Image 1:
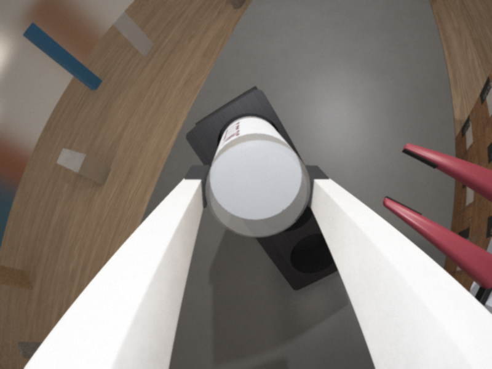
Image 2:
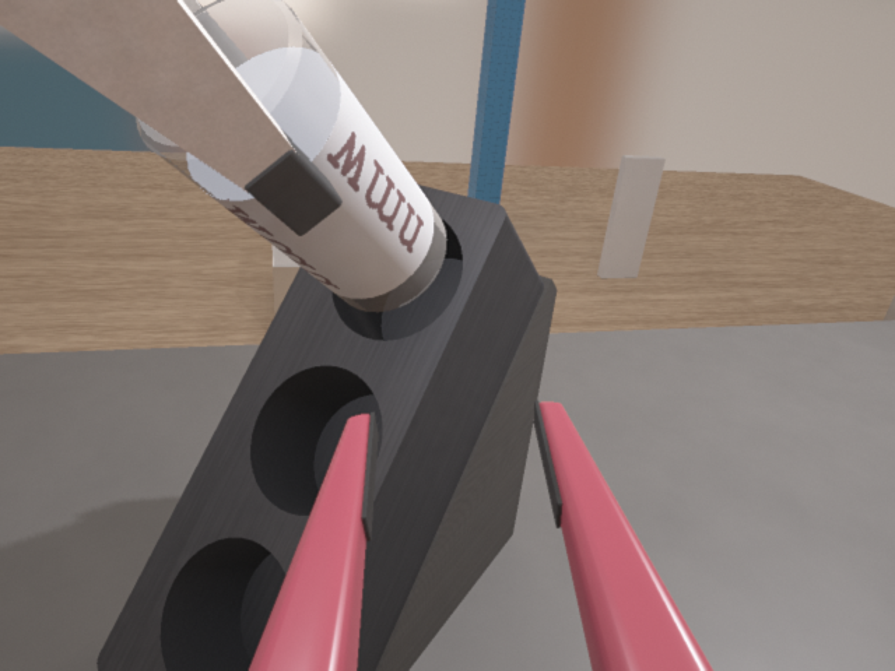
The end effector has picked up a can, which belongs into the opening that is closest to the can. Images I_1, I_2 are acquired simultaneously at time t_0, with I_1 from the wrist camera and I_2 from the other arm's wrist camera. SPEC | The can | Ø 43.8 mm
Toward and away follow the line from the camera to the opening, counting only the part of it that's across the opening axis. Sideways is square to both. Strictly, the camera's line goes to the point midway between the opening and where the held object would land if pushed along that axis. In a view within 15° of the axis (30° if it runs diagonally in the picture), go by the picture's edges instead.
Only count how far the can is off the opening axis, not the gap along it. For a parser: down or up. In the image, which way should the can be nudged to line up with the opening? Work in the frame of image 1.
down
